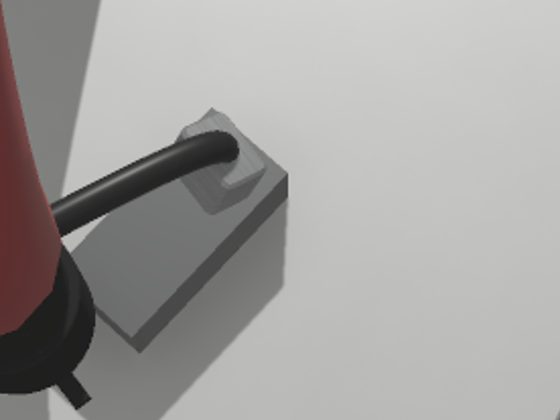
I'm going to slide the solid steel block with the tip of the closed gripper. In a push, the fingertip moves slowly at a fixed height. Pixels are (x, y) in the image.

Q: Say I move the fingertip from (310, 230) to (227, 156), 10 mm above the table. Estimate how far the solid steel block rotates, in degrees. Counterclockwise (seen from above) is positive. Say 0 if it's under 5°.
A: 39
